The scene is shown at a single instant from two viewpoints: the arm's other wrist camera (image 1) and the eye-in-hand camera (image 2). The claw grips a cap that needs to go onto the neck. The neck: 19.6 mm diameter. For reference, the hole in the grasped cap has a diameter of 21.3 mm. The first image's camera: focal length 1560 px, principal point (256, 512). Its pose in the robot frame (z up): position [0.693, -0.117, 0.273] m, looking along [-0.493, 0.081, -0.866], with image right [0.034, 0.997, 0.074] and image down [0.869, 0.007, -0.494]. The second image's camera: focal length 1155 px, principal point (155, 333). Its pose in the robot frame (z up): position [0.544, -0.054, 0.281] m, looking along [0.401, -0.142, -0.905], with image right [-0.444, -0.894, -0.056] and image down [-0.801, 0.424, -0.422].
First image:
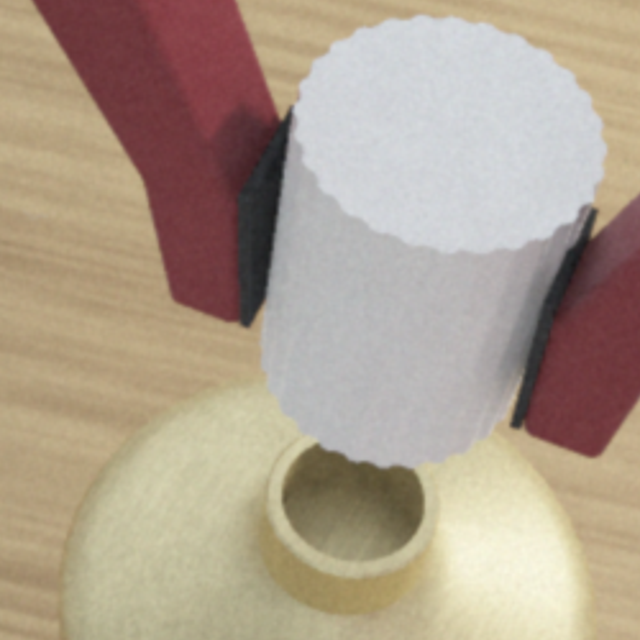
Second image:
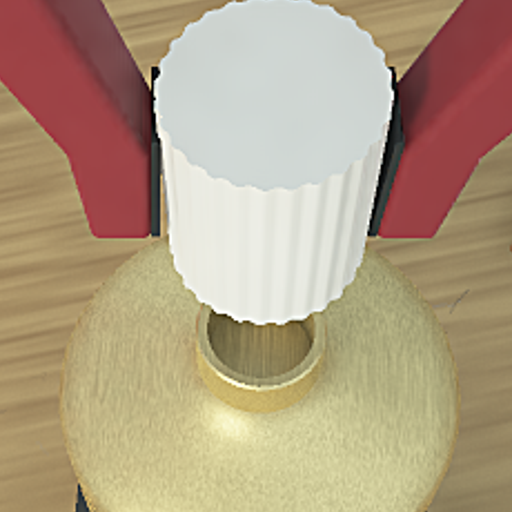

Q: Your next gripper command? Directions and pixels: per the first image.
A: It's lined up and straight, so guide it straight on.
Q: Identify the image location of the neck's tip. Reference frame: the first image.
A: (353, 497)
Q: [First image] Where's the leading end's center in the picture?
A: (389, 357)
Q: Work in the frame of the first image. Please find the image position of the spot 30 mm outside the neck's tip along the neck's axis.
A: (394, 337)
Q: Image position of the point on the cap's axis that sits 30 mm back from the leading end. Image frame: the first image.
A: (448, 137)
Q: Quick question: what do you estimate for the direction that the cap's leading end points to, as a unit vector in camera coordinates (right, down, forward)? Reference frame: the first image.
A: [-0.08, 0.49, 0.87]
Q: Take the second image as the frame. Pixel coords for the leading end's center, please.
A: (266, 237)
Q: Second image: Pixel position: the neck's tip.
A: (260, 328)
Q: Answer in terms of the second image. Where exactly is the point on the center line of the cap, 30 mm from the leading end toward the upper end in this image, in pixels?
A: (272, 94)
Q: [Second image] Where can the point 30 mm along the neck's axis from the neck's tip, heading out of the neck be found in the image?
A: (267, 226)
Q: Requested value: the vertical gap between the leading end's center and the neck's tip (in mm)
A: 27 mm
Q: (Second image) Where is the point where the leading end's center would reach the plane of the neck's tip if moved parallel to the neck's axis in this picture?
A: (261, 327)
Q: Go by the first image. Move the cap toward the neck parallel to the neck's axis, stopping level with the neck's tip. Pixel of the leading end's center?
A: (352, 498)
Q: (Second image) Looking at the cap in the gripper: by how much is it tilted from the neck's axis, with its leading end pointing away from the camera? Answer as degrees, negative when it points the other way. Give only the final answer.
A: 0.0
